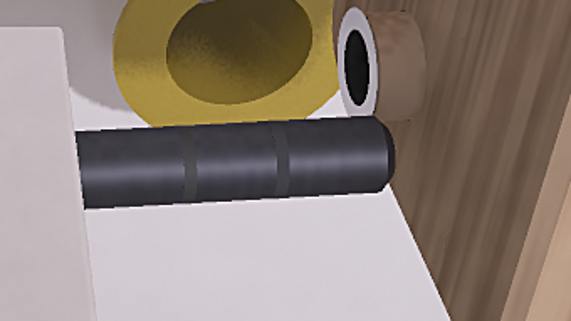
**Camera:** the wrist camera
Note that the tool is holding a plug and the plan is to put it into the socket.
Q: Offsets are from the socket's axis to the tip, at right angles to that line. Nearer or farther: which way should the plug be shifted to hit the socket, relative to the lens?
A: Farther
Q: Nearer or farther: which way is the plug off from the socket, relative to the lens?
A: Nearer
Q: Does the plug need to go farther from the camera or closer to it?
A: Farther from the camera, by 6 mm.
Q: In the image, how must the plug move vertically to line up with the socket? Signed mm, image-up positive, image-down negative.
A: +7 mm
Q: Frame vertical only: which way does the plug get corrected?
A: Toward the top
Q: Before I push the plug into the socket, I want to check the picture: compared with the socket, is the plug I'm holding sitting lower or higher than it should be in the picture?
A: lower
